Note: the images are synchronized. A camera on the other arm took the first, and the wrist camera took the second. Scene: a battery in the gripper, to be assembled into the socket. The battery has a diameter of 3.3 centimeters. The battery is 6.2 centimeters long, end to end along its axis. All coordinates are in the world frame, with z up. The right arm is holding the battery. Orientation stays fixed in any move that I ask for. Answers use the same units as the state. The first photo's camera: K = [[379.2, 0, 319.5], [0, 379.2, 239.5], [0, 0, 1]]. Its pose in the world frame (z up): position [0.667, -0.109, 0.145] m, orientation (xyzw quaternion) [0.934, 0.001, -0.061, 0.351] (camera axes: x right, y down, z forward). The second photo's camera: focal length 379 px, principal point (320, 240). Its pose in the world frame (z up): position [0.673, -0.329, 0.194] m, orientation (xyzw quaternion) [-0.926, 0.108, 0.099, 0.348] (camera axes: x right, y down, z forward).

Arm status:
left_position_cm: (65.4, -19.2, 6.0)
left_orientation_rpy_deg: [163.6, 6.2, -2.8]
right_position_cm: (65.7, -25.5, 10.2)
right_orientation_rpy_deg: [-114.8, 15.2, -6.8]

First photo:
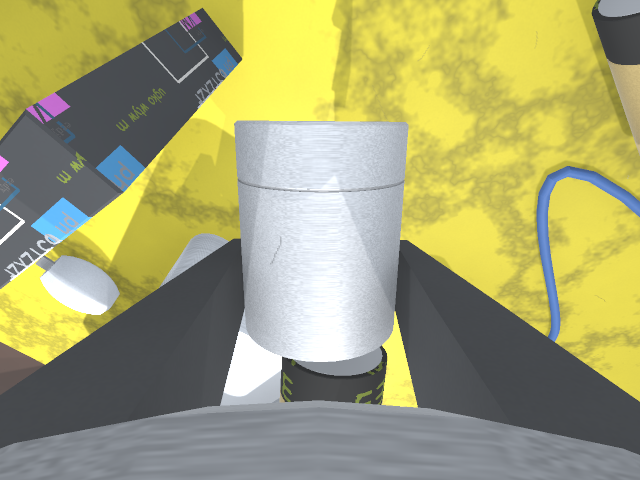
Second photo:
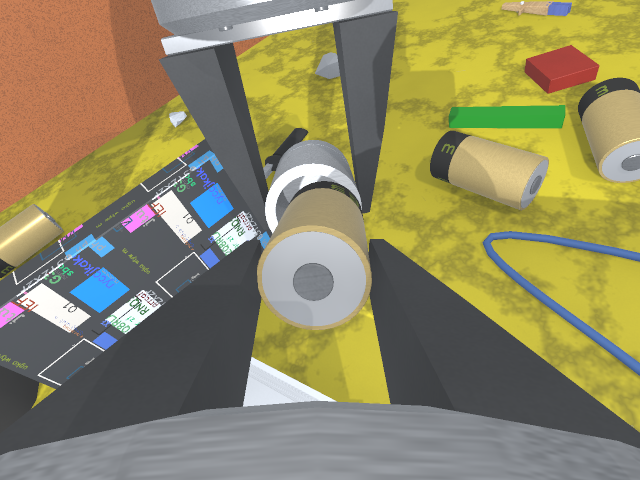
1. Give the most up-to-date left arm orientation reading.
[163.6, 6.2, -2.8]
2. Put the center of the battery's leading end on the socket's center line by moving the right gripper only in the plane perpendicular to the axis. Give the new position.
(65.2, -25.5, 10.2)
